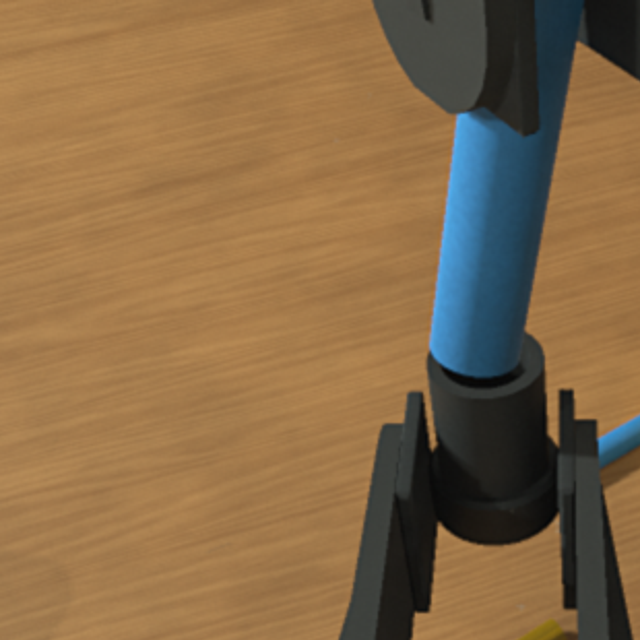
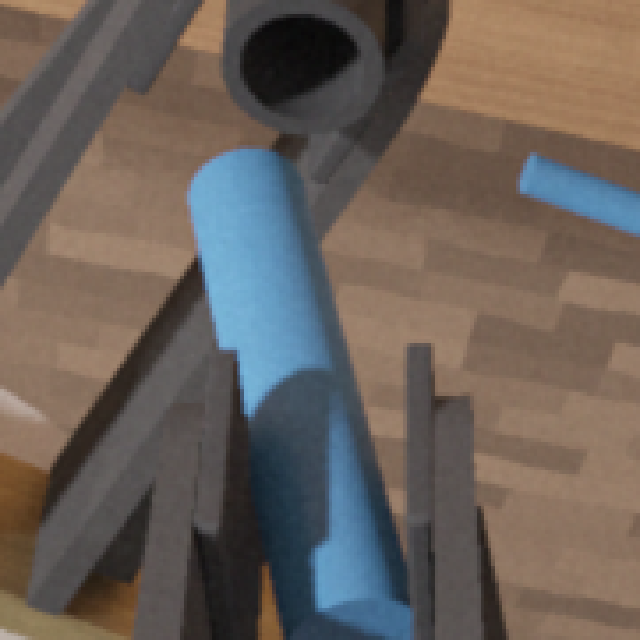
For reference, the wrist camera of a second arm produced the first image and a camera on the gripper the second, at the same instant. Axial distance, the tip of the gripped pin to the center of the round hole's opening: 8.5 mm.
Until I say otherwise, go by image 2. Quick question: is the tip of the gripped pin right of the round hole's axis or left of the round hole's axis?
Left
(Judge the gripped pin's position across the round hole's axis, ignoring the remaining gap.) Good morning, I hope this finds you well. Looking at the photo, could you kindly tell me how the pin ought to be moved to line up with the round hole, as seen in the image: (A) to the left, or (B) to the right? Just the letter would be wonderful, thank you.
B
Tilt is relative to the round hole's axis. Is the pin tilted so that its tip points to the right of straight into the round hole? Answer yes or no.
no
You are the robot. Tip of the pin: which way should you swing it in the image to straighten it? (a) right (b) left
a
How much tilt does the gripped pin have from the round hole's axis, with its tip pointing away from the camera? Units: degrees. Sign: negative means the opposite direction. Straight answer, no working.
-1
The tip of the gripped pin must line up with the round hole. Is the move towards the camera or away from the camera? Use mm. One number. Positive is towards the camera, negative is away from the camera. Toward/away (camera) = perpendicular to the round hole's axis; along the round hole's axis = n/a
8
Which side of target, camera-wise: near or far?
Far.
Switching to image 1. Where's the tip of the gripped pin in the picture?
(475, 349)
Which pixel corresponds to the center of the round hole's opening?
(485, 359)
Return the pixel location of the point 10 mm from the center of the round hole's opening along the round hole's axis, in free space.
(479, 290)
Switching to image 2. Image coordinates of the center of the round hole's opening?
(302, 67)
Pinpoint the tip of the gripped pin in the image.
(247, 195)
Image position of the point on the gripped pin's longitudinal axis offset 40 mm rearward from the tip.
(329, 534)
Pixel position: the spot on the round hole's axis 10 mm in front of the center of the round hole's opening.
(297, 135)
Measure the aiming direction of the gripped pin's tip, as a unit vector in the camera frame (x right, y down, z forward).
[-0.24, -0.72, 0.65]
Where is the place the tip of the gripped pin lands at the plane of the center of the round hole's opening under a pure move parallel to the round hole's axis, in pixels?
(252, 137)
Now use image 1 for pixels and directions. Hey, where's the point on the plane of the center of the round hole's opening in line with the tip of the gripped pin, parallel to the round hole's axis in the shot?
(480, 408)
